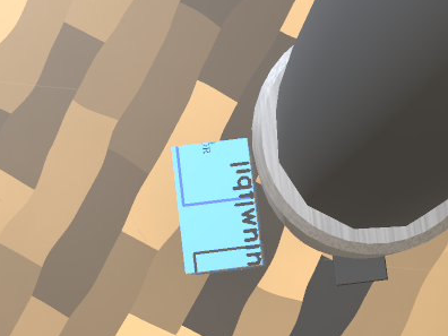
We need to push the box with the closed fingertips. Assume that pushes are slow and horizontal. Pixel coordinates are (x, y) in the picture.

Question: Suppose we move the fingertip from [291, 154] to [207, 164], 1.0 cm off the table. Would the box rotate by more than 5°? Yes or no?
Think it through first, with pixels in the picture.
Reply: In the picture, it goes mostly left.
The center of mass is at [221, 210]. Projected to the push's height, it's at [224, 213].
The push's line passes above the center of mass.
Pushing left, above the center of mass, turns it counterclockwise.
Answer: Yes
